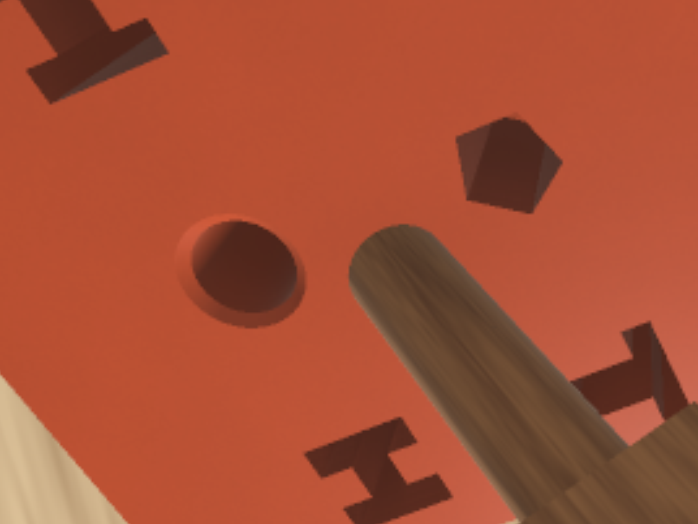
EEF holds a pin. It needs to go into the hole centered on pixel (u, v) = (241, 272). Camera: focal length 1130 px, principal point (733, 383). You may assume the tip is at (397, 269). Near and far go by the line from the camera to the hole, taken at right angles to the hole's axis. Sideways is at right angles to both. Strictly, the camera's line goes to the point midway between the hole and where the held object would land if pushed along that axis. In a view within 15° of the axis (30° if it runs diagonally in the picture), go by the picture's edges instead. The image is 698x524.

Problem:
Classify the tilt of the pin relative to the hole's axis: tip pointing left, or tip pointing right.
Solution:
left
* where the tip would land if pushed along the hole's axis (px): (404, 251)
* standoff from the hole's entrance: 5.6 mm

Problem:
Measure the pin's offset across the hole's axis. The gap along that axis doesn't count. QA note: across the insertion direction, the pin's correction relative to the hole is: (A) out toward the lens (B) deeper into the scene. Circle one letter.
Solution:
B

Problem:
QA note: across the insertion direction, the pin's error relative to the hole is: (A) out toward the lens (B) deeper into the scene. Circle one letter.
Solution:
A
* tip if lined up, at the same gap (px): (228, 291)
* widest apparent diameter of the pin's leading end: 91 px
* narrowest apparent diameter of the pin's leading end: 78 px
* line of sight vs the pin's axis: 31.3 degrees
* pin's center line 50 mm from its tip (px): (574, 483)

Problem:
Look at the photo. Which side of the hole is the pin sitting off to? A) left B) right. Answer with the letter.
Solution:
B

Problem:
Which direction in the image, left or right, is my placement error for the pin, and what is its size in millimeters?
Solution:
Right, 16.3 mm
